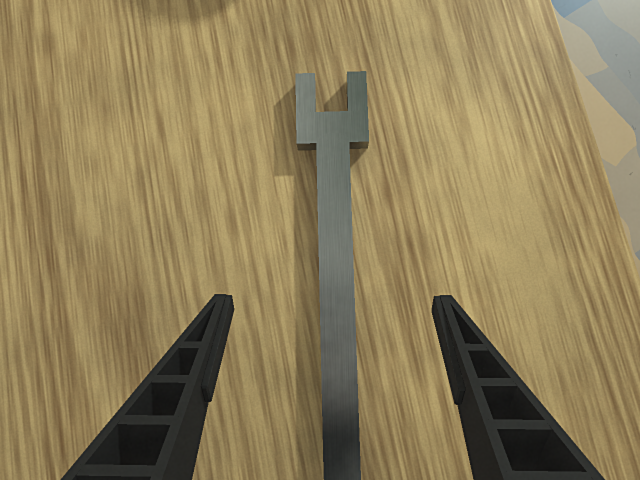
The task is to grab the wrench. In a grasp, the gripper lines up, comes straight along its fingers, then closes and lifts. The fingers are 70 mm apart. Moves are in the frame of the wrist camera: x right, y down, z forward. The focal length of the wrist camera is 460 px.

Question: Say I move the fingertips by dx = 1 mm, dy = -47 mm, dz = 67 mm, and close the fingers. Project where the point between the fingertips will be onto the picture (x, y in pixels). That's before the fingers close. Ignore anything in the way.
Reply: (330, 188)

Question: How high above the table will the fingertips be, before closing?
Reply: 12 mm

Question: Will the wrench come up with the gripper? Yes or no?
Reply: No
